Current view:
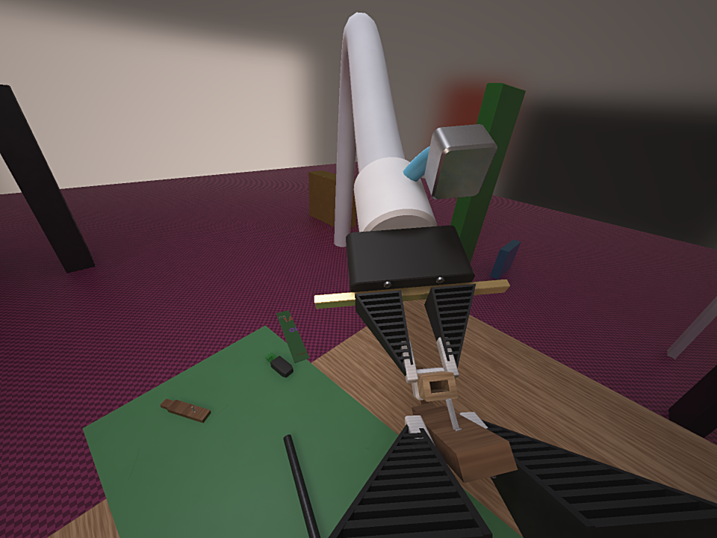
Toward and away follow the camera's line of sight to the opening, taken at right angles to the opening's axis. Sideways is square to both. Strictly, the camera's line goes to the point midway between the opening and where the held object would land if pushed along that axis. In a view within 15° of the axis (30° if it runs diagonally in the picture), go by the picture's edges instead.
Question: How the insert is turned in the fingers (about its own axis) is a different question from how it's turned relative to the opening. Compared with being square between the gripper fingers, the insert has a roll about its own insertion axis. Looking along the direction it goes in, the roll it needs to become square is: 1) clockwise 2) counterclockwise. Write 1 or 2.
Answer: 1

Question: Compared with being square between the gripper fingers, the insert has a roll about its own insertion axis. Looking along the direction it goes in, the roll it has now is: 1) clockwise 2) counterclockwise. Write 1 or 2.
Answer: 2

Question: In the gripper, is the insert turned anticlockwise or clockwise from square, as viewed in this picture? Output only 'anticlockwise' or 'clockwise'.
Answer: anticlockwise

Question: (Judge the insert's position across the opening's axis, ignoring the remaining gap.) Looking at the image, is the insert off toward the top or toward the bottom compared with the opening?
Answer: It's off toward the bottom of the image.

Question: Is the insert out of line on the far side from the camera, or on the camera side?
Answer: On the camera side, 7.4 mm.

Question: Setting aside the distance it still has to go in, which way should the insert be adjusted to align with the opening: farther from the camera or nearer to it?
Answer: Farther

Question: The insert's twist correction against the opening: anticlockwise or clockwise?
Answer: The twist correction is clockwise.

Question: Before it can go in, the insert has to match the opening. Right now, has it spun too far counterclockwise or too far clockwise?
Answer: counterclockwise

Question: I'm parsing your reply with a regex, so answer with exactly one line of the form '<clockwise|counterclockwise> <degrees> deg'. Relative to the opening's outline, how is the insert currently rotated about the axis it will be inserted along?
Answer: counterclockwise 5.8 deg
